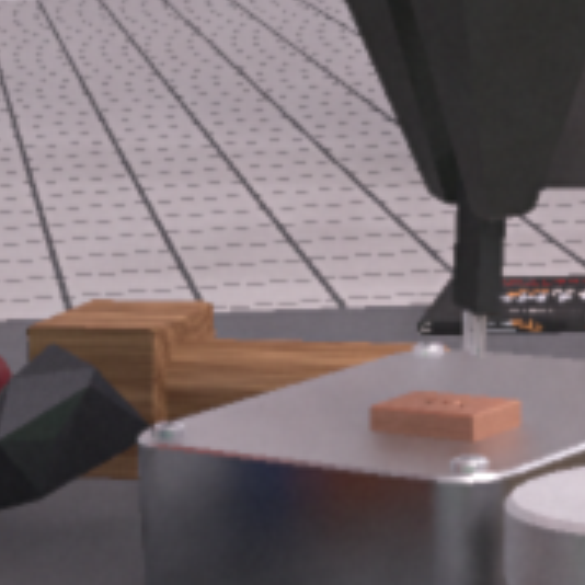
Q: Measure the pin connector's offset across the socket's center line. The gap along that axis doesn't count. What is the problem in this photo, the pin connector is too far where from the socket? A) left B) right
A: B

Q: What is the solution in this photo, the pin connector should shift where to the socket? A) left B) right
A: A

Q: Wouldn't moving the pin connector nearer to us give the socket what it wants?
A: Yes

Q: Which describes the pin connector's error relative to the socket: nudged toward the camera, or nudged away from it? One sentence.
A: It's nudged away from the camera.

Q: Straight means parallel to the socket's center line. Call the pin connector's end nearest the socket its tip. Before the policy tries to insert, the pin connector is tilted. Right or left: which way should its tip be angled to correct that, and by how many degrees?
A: Right, 4 degrees

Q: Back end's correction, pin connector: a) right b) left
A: b
